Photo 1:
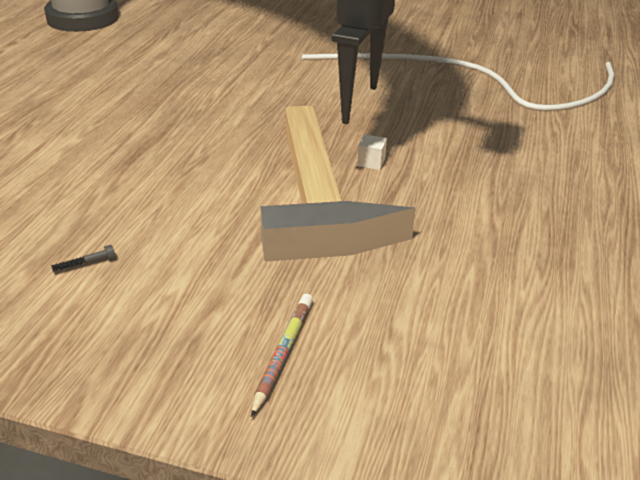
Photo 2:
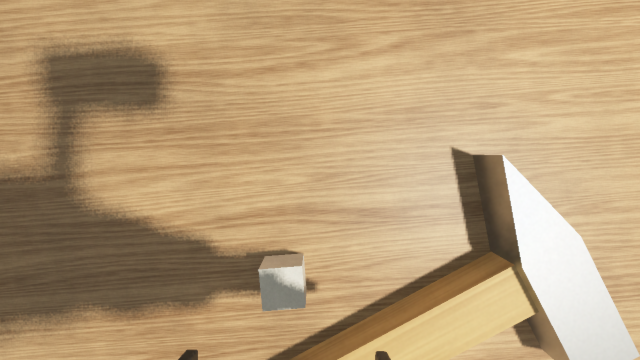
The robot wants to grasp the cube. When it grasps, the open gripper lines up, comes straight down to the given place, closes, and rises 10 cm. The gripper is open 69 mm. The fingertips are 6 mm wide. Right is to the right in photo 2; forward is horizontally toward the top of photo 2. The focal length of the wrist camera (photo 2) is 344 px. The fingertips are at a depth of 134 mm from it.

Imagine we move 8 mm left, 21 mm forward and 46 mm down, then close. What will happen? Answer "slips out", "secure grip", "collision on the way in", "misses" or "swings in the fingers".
secure grip

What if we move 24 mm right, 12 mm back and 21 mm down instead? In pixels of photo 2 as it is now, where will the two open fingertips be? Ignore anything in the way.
(267, 353) and (418, 354)

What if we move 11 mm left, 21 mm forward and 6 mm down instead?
(174, 296) and (347, 297)

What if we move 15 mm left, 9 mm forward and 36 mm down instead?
(191, 293) and (332, 295)
